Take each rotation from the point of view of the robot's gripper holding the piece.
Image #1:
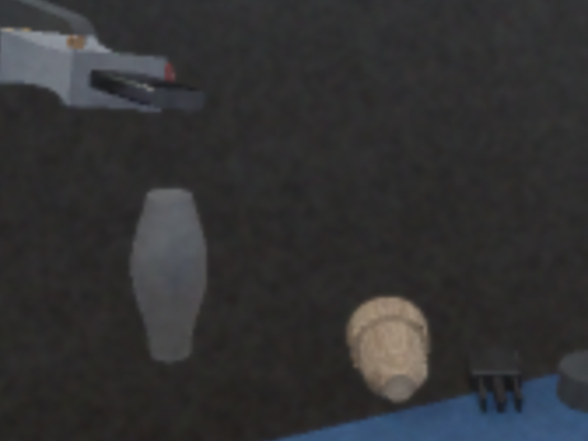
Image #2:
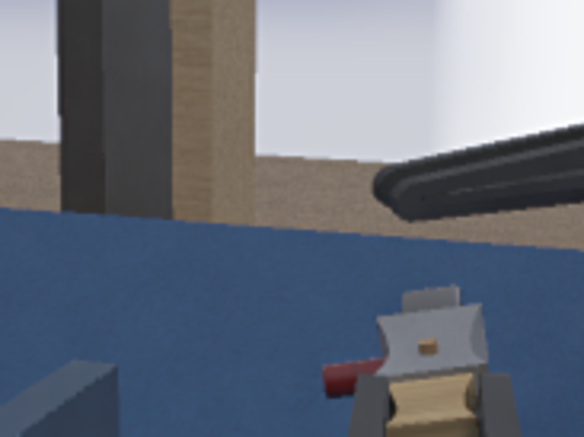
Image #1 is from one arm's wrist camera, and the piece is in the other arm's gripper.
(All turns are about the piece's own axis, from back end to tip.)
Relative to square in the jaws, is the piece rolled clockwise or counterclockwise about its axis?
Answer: counterclockwise
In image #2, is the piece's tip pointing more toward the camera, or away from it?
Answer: away
